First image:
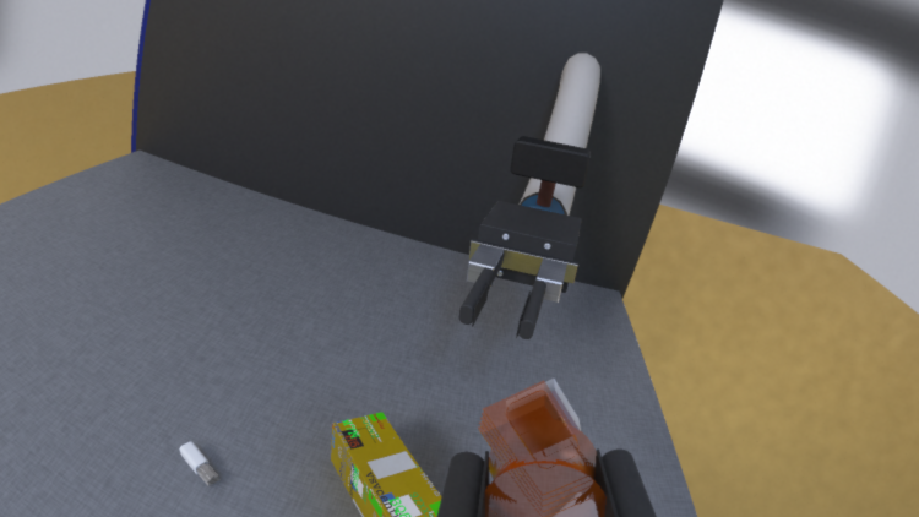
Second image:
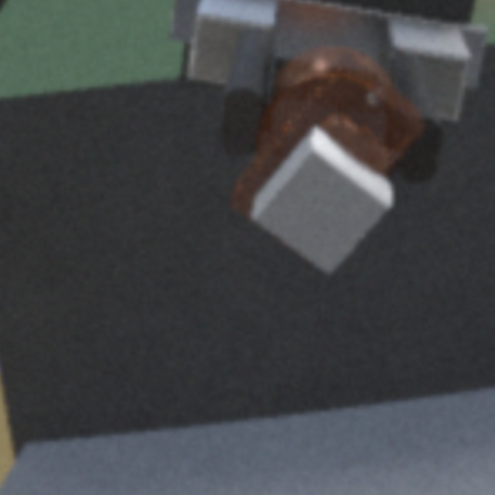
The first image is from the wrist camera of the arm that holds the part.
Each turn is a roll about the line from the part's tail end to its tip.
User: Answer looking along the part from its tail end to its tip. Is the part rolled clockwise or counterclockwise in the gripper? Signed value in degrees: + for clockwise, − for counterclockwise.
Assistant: -29

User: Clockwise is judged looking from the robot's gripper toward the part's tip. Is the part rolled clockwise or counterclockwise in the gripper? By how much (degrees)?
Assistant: Counterclockwise, 29°

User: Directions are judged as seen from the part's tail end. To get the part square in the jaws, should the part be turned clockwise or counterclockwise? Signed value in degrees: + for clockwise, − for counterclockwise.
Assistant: 29
